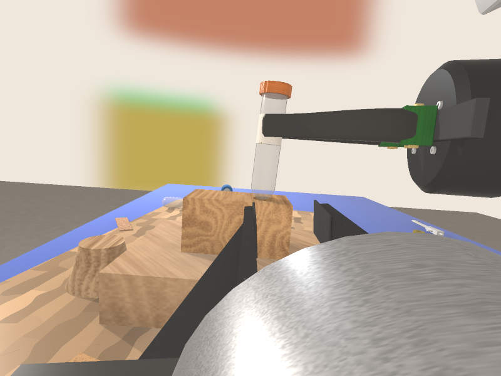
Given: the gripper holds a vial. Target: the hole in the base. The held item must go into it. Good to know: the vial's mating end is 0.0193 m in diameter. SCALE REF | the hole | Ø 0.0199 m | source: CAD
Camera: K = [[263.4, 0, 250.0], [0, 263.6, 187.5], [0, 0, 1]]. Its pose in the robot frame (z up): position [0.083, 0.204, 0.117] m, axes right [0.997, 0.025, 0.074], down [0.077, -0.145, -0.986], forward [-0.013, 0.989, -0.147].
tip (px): (261, 198)
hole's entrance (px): (265, 198)
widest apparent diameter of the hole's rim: 25 px
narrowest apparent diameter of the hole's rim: 4 px
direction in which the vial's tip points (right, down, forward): [-0.12, 0.98, 0.15]
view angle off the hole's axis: 79.5°
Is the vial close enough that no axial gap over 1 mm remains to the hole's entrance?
yes
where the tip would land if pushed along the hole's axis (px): (261, 199)
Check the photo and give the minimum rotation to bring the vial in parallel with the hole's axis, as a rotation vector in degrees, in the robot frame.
[0, -3, 0]
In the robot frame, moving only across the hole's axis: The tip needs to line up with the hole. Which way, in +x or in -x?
+x
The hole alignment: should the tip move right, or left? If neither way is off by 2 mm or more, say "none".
right
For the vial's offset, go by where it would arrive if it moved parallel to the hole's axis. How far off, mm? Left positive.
3.2 mm
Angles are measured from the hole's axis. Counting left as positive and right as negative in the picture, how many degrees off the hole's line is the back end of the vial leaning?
-2.8°
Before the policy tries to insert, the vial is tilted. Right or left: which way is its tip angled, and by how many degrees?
Left, 2.8 degrees
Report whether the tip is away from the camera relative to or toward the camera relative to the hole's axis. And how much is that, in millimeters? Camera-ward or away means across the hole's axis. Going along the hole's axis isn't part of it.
Can't tell exactly from this view: somewhere between 11.0 mm toward and 8.0 mm away. I'd look again from closer, or from another side.
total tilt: 2.8°
